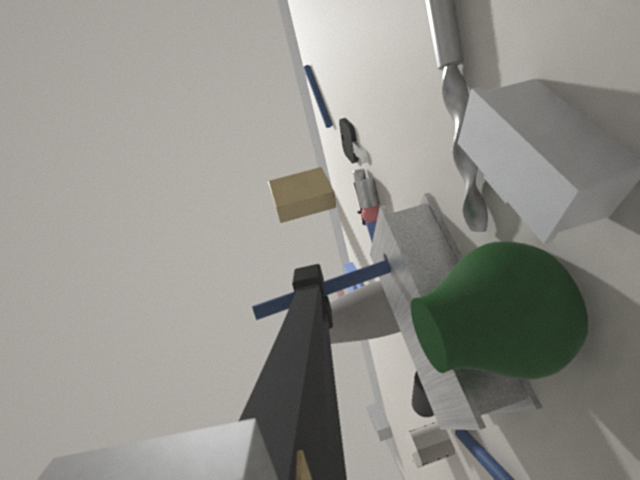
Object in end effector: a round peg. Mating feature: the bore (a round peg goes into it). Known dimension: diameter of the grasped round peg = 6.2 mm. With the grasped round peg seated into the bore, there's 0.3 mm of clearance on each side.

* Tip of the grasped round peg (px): (387, 266)
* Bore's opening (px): (386, 261)
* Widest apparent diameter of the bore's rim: 15 px
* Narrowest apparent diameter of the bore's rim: 4 px
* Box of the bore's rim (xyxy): [383, 253, 389, 268]
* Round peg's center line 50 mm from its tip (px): (281, 303)
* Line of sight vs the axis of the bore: 75.1 degrees
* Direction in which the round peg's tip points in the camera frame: [0.93, -0.30, 0.20]
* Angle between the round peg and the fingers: 73.6 degrees
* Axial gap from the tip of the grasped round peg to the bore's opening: 0.5 mm
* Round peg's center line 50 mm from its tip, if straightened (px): (279, 298)
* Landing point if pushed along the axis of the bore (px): (388, 266)
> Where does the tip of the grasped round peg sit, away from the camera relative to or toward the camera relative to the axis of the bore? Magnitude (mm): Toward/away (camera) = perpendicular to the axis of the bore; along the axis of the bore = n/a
Toward, 1.3 mm
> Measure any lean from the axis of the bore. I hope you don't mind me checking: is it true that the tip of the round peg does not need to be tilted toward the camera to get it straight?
No
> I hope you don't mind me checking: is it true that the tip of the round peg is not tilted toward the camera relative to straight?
Yes
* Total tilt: 6.1 degrees
